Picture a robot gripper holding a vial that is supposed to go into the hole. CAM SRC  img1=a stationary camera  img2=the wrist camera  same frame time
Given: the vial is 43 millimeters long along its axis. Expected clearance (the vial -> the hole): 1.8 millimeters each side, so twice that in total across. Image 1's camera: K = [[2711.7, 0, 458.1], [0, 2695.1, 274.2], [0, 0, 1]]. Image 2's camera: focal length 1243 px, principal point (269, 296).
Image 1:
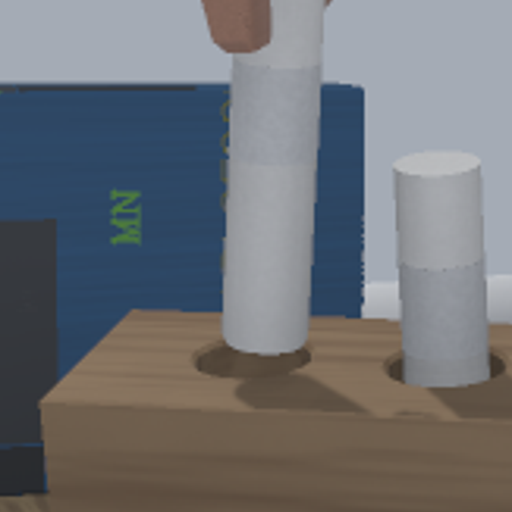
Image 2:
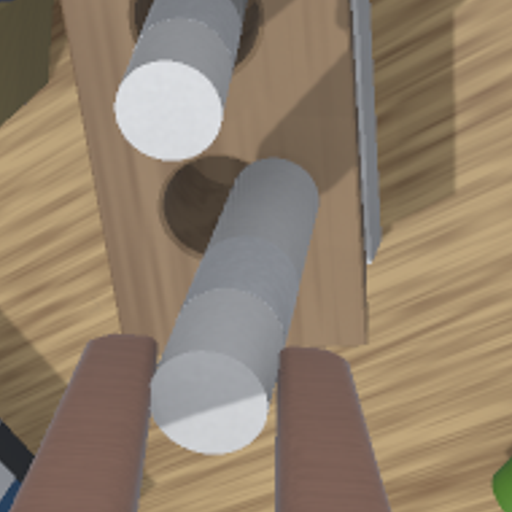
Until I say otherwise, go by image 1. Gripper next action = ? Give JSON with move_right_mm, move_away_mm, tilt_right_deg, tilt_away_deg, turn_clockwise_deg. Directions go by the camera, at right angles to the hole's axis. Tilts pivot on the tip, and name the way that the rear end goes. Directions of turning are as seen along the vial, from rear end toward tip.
{"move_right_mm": -1.4, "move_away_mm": 7.8, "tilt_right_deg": -6, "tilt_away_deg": -2, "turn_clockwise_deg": 0}

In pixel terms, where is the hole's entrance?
(253, 356)

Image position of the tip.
(264, 341)

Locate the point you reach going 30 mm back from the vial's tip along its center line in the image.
(276, 77)

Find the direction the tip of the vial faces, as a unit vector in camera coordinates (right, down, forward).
[-0.06, 0.96, 0.28]

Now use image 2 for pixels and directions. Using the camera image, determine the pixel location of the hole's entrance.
(220, 210)

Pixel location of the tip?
(276, 195)

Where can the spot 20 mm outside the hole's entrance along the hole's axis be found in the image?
(202, 304)

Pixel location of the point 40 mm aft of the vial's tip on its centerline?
(213, 385)

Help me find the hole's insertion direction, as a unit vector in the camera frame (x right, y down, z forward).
[0.06, -0.53, 0.84]

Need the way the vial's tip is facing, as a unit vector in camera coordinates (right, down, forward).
[0.13, -0.45, 0.88]

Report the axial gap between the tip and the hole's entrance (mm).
4 mm

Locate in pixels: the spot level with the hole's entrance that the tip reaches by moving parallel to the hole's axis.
(278, 177)

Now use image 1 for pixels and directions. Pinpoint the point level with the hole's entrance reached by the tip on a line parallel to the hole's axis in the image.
(267, 379)

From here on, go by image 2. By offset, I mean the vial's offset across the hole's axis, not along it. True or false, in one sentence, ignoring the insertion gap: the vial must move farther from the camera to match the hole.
True, it must move farther from the camera.
